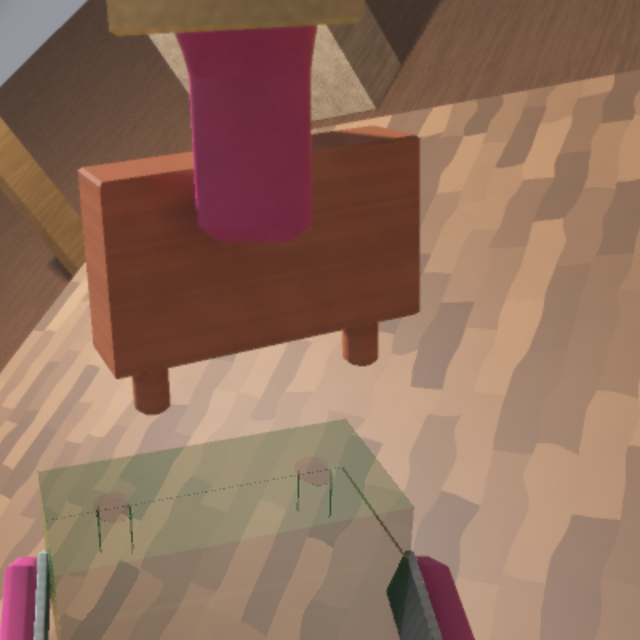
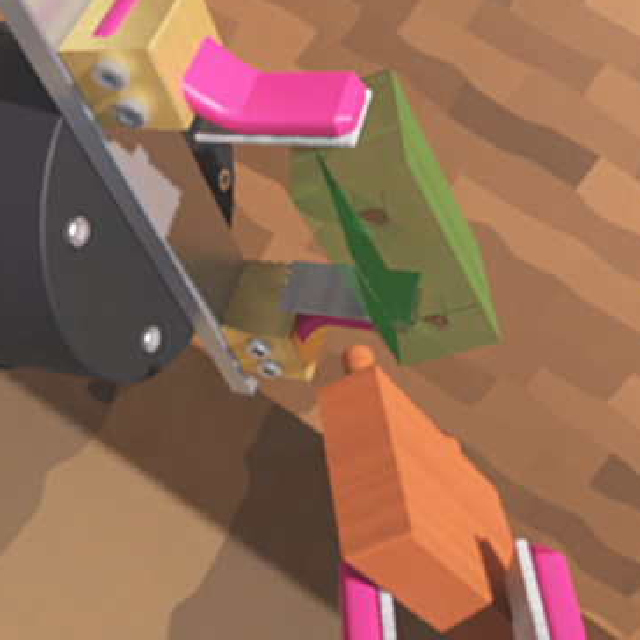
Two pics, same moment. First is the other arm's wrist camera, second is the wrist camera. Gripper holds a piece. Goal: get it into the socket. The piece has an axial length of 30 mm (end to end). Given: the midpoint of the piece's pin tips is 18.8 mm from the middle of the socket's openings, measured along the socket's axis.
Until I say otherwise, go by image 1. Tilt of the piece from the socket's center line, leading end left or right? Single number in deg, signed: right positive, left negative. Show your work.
Leading end at (260, 383)
10 mm back along its center line: (257, 308)
If it were straight, that would be at (260, 312)
The difference has a component of 3.2 px left
At about 8.39 px/mm, that's 3.2 / 8.39 = 0.4 mm
Its rear end leans asin(0.4 / 10) = 2° that way, so its leading end points right
Final answer: 2

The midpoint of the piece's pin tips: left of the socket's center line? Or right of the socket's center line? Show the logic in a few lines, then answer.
Leading end at (260, 383), socket at (216, 488)
Gap along the axis ≈ 18.8 mm
Pushed straight in, it lands at (259, 504)
Its miss has a component of 43.2 px right
Scale that way ≈ 7.57 px/mm
Offset = 43.2 / 7.57 = 5.7 mm
Final answer: right

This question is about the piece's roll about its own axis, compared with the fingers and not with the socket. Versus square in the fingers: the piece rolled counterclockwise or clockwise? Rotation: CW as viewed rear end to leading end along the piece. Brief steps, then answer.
Across its leading end, its midline runs from (135, 412) to (374, 357)
Square in the fingers, that would run from (131, 377) to (401, 390)
So it's rolled about 31° counterclockwise
Final answer: counterclockwise

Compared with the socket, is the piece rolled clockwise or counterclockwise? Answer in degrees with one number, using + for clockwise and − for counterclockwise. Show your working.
Across its leading end, its midline runs from (135, 412) to (374, 357)
Matched to the socket, that would run from (131, 404) to (382, 363)
So it's rolled about 7° counterclockwise
Final answer: -7

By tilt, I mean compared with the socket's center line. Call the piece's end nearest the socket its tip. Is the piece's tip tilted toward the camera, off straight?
Yes.

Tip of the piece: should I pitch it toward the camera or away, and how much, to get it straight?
Away, 6°

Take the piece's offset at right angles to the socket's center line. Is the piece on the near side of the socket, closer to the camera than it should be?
Yes

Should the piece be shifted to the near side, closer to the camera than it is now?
No

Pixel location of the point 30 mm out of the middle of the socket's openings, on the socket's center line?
(213, 293)

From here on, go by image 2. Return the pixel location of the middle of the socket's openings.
(403, 276)

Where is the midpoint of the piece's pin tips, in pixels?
(401, 399)

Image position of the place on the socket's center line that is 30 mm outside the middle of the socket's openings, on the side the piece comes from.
(428, 448)

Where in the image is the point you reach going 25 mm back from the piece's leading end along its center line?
(444, 568)

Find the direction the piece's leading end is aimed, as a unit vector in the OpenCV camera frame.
[-0.10, -0.58, 0.81]

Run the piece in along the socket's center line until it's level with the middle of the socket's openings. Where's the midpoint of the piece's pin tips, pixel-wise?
(389, 299)

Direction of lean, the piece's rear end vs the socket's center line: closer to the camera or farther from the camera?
closer
